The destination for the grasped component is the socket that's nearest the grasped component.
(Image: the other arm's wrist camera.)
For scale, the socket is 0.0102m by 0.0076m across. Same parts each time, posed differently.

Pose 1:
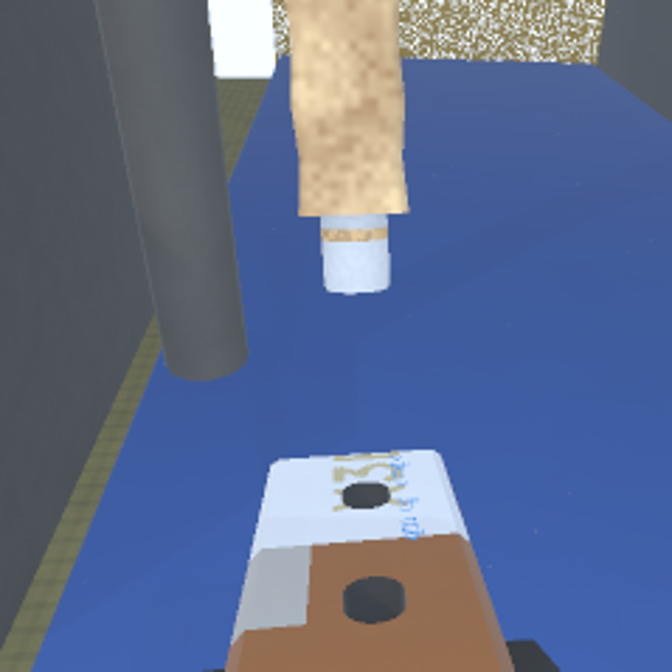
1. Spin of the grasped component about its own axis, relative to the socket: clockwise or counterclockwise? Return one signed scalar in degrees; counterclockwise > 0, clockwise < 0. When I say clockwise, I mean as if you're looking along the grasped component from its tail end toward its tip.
0.0
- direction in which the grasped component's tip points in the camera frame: [0.02, 0.96, 0.28]

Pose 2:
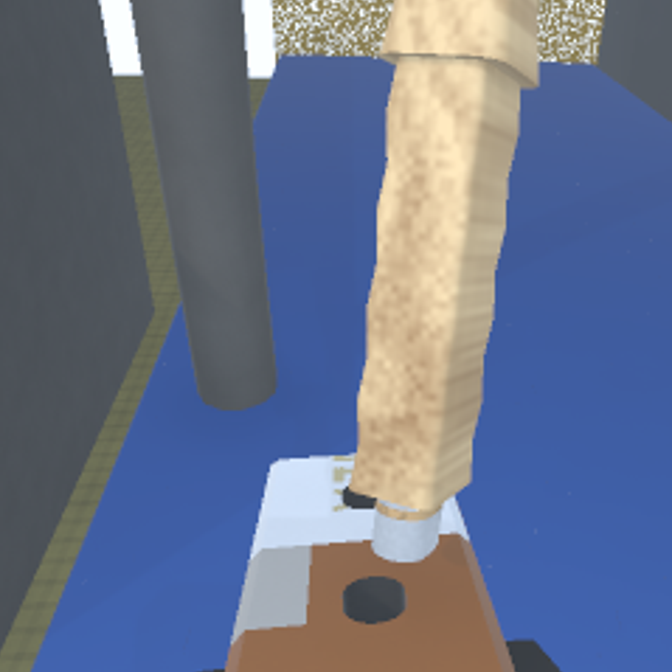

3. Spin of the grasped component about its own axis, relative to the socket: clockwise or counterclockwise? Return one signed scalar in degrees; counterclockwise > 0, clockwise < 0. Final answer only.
-30.8
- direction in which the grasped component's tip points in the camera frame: [-0.12, 0.97, 0.21]
